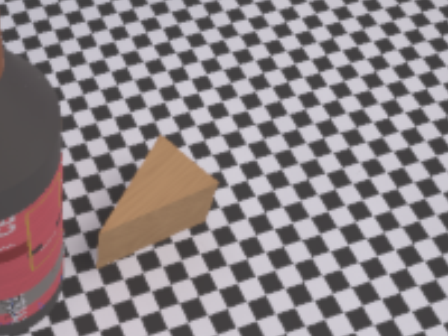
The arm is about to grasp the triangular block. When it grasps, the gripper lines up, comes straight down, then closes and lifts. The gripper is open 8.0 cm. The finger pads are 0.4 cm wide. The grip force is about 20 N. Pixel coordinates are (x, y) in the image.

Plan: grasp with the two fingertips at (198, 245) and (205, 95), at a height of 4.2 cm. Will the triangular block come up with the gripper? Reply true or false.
false
